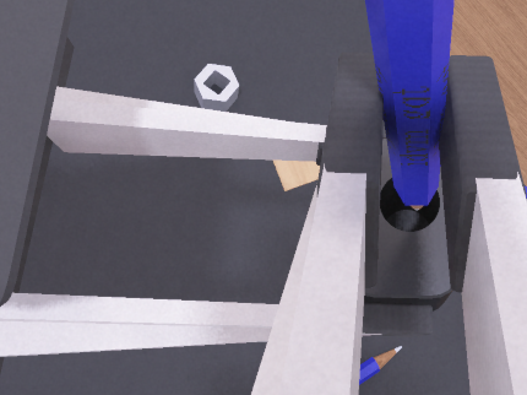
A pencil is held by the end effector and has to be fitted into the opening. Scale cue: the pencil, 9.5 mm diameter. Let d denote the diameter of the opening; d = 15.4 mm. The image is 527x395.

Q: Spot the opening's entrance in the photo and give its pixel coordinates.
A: (409, 201)
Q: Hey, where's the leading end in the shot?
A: (417, 208)
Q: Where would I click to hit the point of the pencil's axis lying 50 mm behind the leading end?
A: (414, 137)
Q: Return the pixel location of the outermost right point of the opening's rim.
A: (440, 201)
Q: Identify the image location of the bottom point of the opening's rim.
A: (410, 231)
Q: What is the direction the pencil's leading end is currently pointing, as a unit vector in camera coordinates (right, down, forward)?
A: [0.10, 0.38, 0.92]
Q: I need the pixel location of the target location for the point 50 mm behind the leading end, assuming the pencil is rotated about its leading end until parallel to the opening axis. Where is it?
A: (426, 137)
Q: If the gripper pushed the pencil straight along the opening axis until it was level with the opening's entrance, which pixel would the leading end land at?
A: (416, 213)
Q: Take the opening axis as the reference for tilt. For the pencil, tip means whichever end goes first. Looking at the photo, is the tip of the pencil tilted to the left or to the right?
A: To the right.
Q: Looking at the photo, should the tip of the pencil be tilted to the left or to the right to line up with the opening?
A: To the left.
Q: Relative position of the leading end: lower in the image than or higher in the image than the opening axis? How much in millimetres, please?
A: Lower, 3.1 mm
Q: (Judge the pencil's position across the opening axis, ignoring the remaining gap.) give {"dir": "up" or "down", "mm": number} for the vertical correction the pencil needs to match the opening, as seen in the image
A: {"dir": "up", "mm": 3.1}
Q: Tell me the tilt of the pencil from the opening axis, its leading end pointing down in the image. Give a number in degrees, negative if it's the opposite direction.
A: 0
